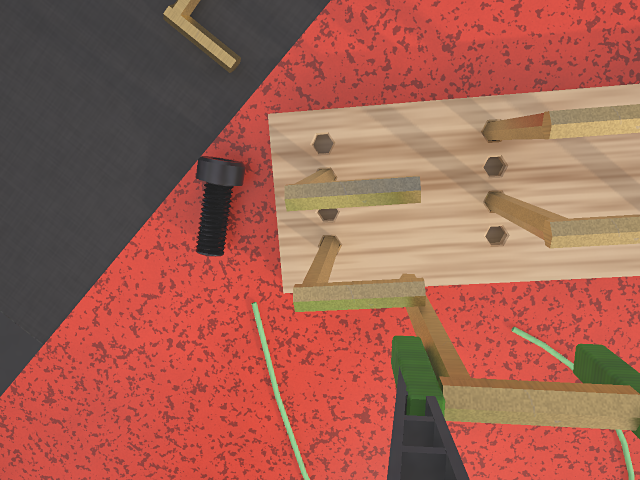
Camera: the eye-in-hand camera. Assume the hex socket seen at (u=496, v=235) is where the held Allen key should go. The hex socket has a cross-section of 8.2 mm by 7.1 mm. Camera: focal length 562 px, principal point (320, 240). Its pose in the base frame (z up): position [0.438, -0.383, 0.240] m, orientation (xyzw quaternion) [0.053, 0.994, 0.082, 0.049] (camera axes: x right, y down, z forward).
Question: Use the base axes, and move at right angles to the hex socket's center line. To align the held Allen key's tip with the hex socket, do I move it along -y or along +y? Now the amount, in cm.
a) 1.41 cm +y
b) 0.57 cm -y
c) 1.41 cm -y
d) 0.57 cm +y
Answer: b
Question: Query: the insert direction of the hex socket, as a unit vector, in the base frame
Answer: [0.00, 0.00, -1.00]
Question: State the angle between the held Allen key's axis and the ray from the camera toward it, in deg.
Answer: 15.3
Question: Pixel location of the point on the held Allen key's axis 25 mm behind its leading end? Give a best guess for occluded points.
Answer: (418, 305)
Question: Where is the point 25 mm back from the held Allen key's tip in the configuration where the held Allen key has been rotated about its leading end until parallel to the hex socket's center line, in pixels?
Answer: (413, 305)
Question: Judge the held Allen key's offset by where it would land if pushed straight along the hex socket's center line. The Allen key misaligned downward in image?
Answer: Yes
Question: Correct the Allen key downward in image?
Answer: No
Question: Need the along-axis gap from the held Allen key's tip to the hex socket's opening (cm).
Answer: 3.68
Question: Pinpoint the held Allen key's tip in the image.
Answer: (407, 283)
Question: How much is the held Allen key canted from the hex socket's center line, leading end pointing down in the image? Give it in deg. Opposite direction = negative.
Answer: 0.2
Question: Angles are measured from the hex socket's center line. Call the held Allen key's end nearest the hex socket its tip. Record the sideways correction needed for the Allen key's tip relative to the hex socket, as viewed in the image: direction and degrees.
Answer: Right, 2.6°
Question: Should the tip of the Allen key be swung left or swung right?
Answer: It should be swung right.
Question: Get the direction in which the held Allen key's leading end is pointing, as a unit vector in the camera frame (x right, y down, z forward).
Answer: [0.04, -0.17, 0.99]
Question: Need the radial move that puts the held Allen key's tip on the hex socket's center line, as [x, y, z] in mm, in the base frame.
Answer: [-36.0, -5.7, 0.0]
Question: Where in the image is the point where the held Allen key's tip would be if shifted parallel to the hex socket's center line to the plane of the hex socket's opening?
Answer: (401, 259)
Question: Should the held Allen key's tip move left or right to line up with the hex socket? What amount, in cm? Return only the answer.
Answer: 3.51 cm right
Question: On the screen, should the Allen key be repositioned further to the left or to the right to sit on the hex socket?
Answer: It should be repositioned further to the right.
